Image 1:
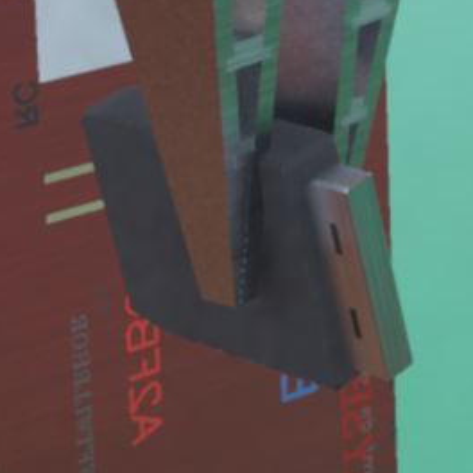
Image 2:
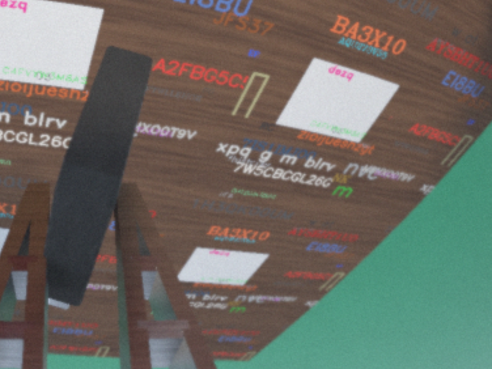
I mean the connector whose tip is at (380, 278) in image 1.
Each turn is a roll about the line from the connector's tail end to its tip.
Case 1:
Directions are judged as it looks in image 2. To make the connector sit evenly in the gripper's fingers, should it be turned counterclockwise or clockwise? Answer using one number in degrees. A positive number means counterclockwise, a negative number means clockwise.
15.3
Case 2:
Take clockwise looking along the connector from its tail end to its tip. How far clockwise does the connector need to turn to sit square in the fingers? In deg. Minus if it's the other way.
-15.3
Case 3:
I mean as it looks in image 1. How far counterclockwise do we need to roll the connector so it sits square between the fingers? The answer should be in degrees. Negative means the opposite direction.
-15.3
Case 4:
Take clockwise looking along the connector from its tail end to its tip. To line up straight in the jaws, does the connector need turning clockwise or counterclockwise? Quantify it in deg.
counterclockwise, 15.3°
